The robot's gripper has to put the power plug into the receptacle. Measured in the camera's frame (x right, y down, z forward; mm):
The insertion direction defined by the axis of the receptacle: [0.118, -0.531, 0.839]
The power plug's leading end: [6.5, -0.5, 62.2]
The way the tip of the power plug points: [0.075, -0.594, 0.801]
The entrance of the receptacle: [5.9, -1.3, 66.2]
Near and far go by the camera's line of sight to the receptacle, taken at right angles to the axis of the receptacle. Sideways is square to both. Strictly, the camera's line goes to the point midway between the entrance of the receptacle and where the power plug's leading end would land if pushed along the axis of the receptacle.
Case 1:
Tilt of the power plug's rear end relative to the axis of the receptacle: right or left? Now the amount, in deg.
Right, 3 degrees

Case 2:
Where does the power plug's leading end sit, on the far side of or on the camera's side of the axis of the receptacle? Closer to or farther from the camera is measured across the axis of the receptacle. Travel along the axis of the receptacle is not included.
Camera's side

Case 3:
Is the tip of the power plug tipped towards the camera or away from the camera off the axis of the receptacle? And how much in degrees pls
Towards, 4 degrees

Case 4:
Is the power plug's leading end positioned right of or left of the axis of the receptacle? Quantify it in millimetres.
Right, 1 mm
